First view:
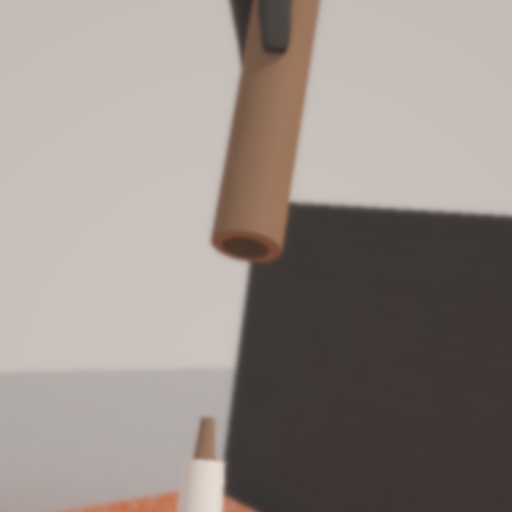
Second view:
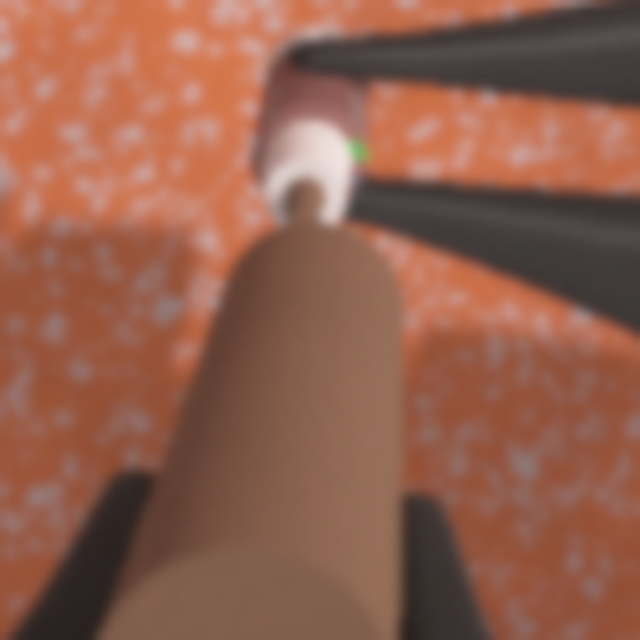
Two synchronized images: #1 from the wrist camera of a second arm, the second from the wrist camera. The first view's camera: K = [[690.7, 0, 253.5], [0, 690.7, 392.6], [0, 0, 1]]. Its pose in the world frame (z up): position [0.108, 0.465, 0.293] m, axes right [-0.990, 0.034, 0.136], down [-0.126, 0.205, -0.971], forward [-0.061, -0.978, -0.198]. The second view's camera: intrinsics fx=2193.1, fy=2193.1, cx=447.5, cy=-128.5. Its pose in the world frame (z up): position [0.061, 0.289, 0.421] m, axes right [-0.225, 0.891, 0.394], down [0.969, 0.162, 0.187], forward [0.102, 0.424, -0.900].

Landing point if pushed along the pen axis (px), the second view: (322, 180)
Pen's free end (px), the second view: (302, 224)
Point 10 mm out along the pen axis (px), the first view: (213, 357)
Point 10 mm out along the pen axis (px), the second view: (298, 266)
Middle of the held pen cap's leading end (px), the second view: (312, 311)
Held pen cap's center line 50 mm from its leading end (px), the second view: (255, 623)
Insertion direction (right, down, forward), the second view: [-0.03, -0.15, 0.99]

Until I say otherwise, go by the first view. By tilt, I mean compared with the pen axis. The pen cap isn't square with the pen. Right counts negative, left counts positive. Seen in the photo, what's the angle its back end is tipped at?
-4.6°

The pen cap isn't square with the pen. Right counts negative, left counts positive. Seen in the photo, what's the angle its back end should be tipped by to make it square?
4.6°
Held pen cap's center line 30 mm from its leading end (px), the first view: (271, 92)
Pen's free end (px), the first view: (207, 418)
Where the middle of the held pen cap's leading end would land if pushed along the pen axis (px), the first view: (231, 419)

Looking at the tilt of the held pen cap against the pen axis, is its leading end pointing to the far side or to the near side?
Near side

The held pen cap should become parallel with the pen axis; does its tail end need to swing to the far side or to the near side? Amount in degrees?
Near side, 2.4°
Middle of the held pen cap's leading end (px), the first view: (245, 248)
